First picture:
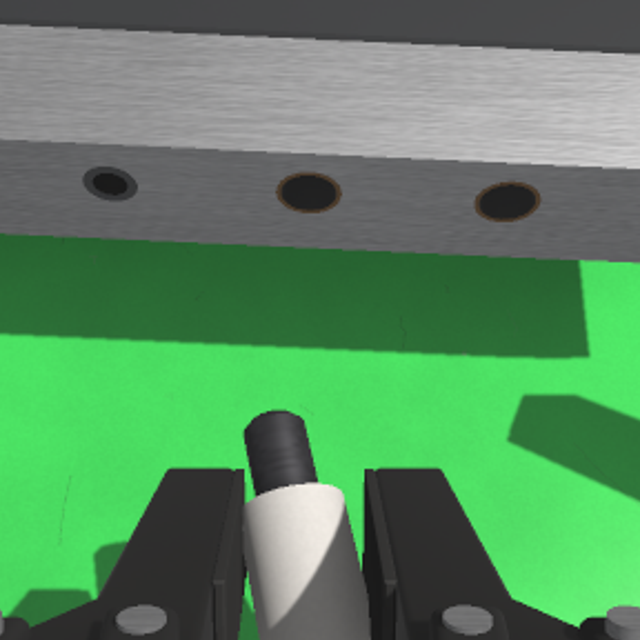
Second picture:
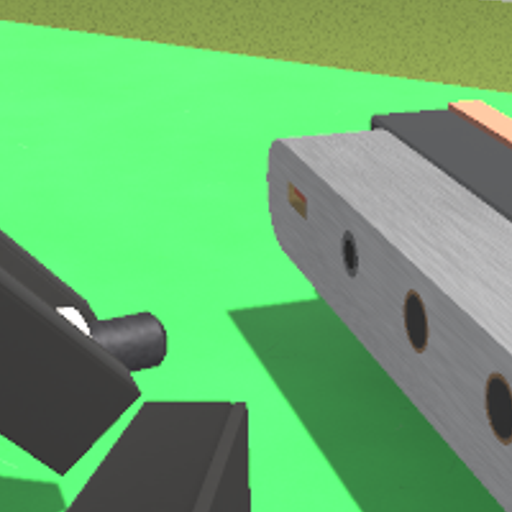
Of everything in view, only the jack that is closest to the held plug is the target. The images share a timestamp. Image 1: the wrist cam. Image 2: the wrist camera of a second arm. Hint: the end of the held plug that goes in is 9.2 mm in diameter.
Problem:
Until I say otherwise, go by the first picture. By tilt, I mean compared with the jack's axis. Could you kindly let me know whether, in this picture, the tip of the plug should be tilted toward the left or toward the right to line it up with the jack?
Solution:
The tip should be tilted toward the right.
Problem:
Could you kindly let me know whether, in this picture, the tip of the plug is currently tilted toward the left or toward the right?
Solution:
The tip is tilted toward the left.
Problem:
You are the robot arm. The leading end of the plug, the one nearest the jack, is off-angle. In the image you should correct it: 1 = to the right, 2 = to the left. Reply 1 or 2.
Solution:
1
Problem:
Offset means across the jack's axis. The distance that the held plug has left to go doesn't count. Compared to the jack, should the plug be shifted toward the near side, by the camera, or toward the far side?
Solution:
Toward the far side, 1.9 mm.
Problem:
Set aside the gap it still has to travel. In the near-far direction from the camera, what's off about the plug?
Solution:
It's too near the camera.
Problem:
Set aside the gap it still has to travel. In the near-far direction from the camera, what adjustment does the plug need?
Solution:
Move it farther from the camera.
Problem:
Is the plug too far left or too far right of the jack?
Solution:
left
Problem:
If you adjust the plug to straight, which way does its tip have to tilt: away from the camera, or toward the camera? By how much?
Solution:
Toward the camera, 3 degrees
